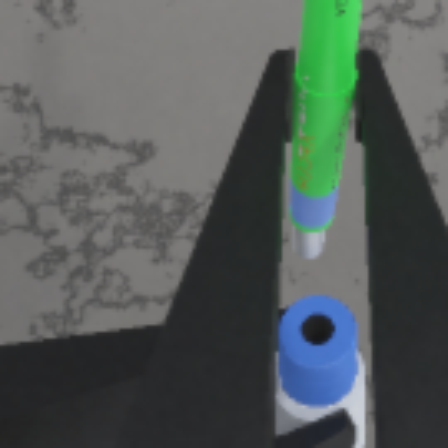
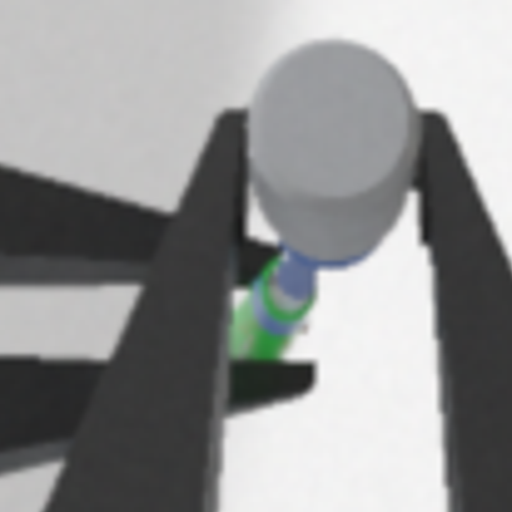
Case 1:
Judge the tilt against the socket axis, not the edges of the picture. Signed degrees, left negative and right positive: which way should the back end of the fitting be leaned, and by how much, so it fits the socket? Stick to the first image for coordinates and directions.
-5°
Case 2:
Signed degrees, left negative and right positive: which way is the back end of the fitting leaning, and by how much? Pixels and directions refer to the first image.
+5°
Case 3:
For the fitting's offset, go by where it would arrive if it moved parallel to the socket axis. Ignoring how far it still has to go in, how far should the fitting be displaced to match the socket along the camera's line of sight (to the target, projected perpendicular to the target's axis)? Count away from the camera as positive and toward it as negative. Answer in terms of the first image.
+4.0 mm
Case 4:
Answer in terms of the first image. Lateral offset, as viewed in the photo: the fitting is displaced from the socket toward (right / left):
Left
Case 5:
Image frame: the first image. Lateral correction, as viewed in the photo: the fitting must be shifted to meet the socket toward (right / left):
Right
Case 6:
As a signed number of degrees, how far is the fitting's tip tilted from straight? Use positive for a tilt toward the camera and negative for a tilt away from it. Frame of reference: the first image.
-8°
